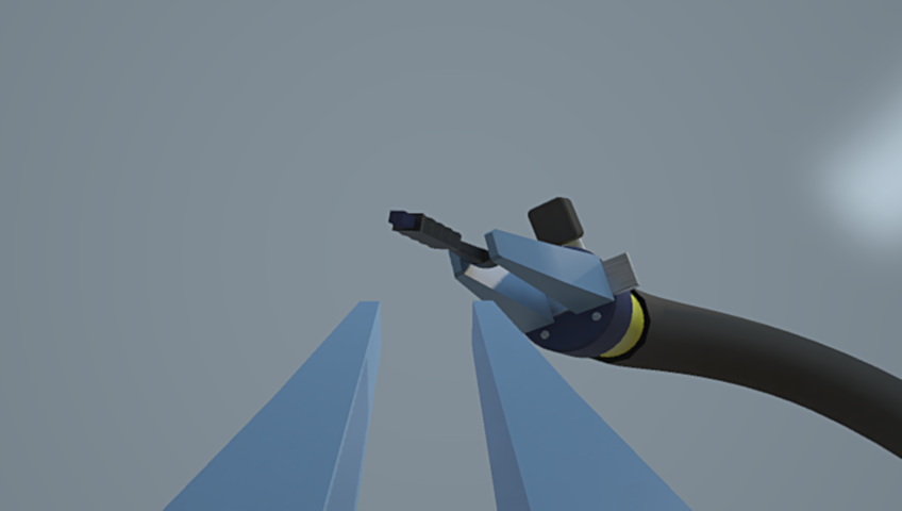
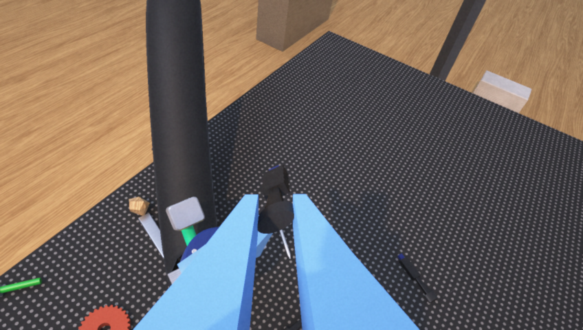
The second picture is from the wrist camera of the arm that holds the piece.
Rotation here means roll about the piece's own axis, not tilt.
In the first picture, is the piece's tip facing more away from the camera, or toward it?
Toward

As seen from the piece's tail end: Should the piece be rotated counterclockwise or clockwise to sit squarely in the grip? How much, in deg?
25 degrees clockwise

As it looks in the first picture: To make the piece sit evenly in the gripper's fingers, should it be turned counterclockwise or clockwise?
Counterclockwise
